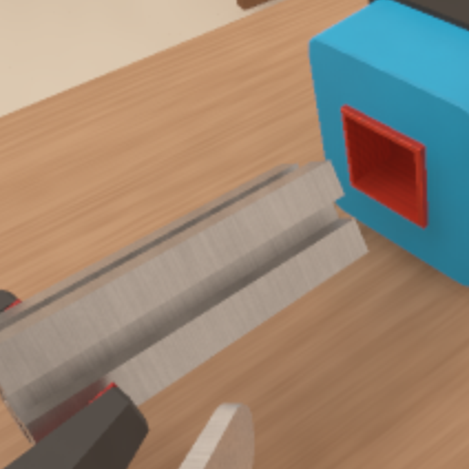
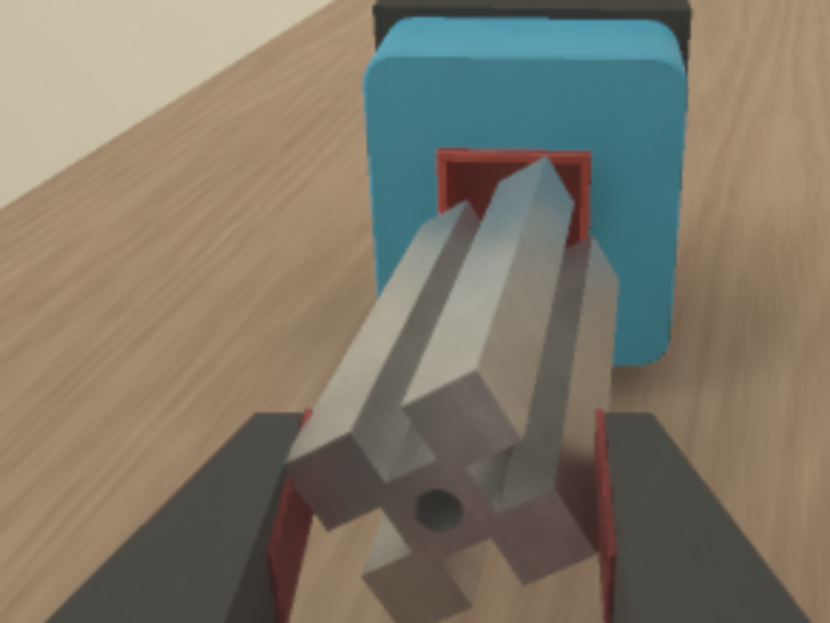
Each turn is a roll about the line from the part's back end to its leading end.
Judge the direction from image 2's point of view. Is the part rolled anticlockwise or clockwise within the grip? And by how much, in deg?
Anticlockwise, 30.6°

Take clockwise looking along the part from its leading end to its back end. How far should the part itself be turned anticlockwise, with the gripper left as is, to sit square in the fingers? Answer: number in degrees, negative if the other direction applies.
30.6

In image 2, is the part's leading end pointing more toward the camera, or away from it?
Away

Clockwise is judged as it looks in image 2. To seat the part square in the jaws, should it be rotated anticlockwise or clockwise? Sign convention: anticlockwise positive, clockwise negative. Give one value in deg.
-30.6
